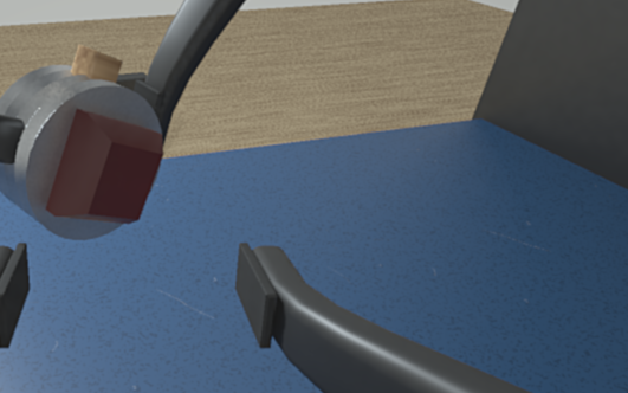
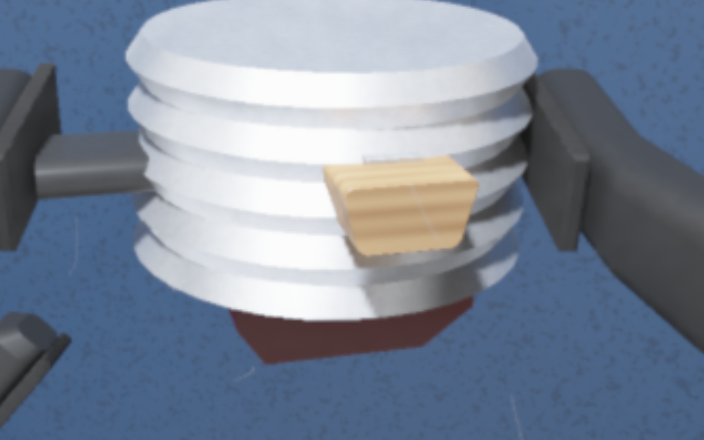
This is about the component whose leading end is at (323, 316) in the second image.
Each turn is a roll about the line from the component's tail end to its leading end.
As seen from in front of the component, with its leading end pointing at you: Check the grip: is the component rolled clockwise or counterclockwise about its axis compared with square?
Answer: Clockwise
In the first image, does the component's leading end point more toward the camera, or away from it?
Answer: Toward
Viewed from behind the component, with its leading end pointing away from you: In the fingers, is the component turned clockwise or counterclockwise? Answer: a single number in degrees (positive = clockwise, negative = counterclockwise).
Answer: -13
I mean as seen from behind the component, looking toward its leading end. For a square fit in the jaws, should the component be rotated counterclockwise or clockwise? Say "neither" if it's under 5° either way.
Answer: Clockwise
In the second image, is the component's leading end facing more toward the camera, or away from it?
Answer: Away
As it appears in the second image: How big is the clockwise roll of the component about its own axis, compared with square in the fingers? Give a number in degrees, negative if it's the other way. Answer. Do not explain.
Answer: -13
